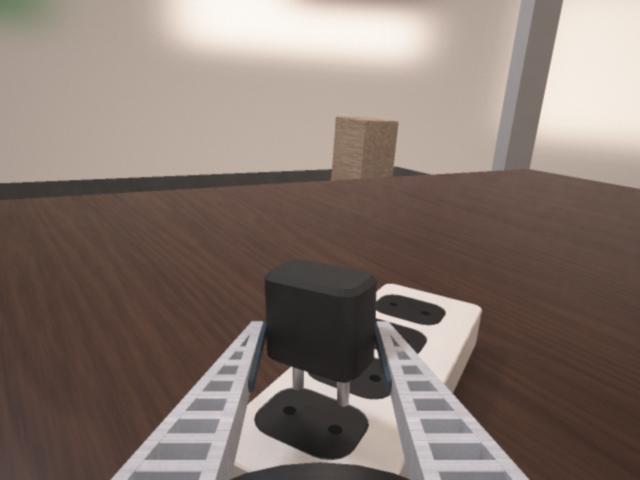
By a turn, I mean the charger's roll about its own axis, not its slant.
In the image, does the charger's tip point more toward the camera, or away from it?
away
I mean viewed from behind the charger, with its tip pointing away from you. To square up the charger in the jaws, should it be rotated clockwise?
no
